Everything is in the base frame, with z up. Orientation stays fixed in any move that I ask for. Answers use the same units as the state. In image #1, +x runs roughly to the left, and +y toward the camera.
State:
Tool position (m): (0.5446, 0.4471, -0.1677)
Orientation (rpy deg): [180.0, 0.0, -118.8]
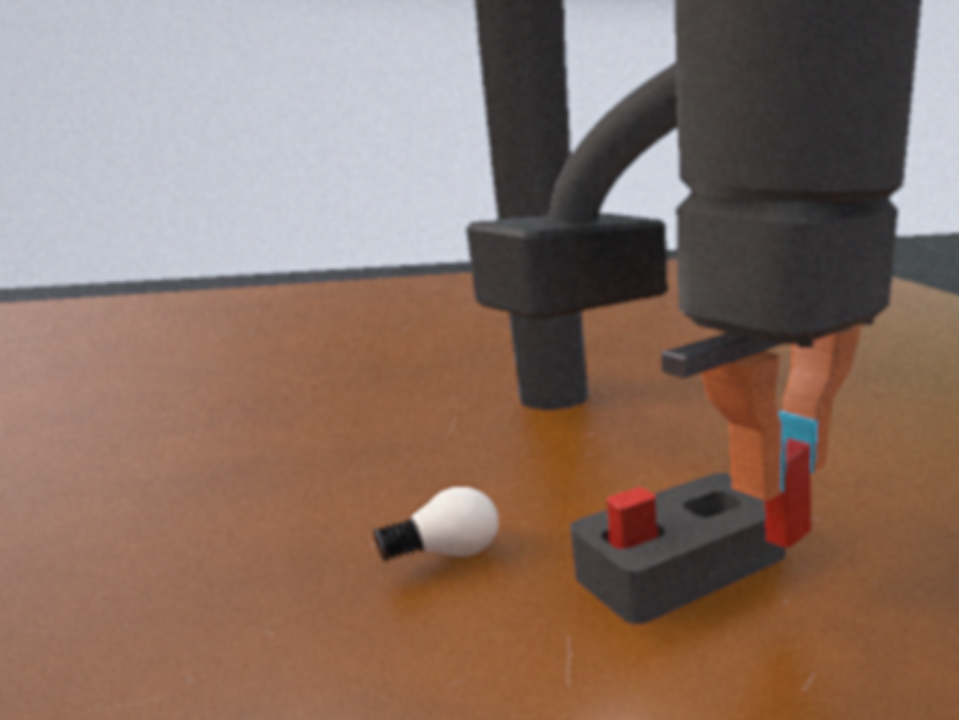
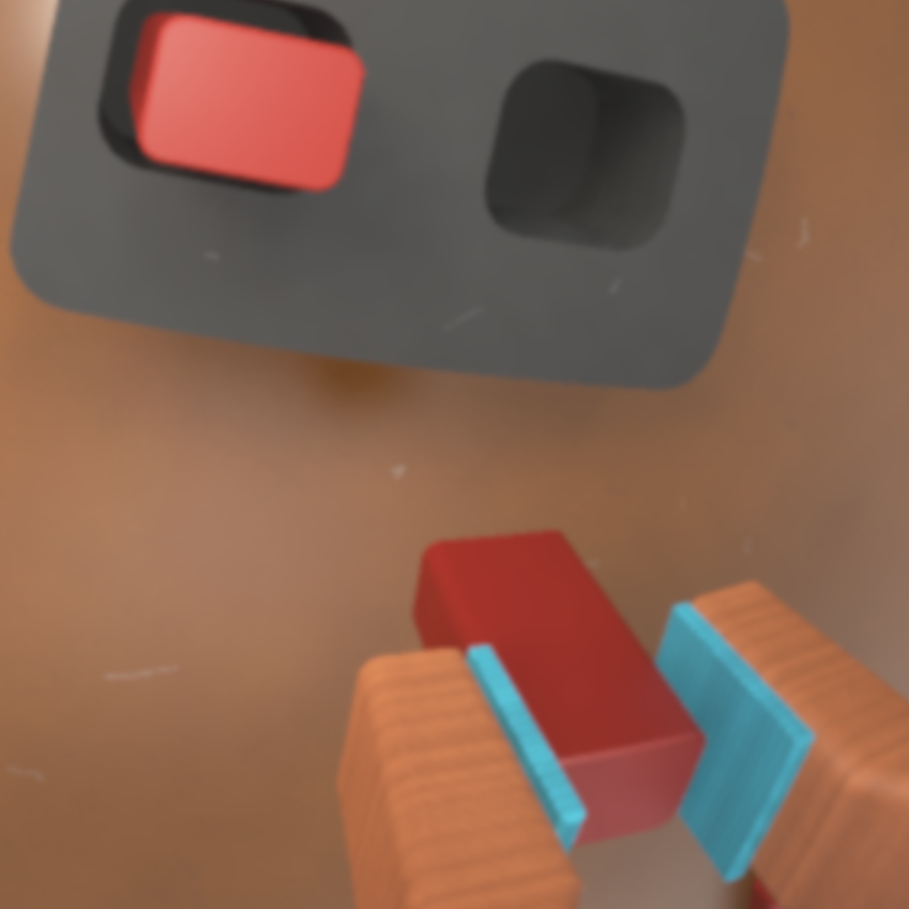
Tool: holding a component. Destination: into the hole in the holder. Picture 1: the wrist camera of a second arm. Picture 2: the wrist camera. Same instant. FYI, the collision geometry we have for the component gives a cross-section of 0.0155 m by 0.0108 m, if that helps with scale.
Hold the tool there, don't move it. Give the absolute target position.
(0.5446, 0.4471, -0.1677)
